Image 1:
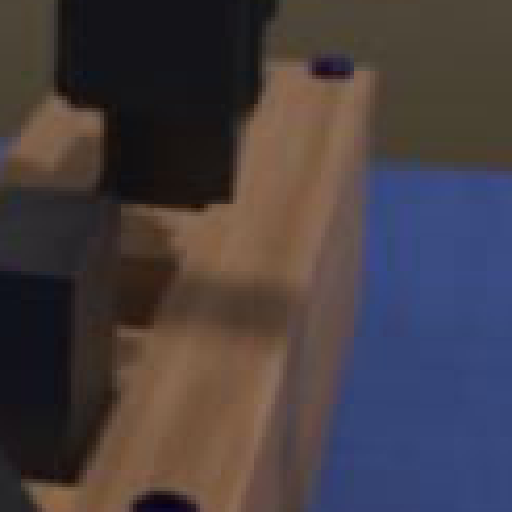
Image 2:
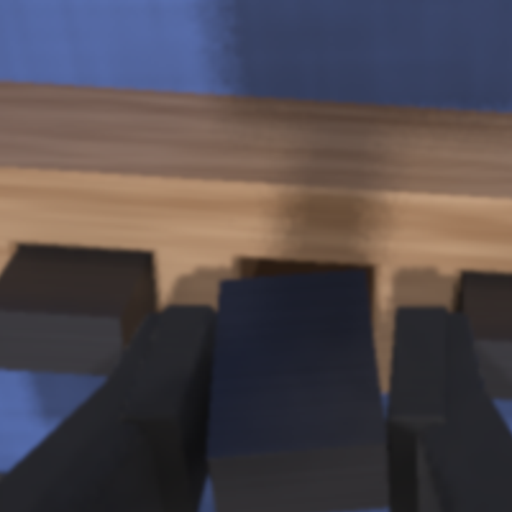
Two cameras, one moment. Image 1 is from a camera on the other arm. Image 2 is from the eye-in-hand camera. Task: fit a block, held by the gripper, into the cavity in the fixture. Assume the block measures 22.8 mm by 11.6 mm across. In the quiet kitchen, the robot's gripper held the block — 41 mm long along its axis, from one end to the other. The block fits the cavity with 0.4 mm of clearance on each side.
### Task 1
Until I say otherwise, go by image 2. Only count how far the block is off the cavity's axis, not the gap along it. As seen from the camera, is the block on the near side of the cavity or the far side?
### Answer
near
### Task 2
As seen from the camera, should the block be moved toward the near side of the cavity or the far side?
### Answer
far
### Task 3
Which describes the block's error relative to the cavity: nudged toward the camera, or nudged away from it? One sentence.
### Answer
It's nudged toward the camera.
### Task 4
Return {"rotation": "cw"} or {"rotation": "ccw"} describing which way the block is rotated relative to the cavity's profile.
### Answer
{"rotation": "ccw"}
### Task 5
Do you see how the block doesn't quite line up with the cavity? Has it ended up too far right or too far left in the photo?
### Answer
It's ended up too far left.
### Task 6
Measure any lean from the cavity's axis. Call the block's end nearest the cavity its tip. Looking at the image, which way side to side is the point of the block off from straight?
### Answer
Left
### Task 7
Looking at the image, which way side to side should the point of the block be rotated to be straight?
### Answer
Right
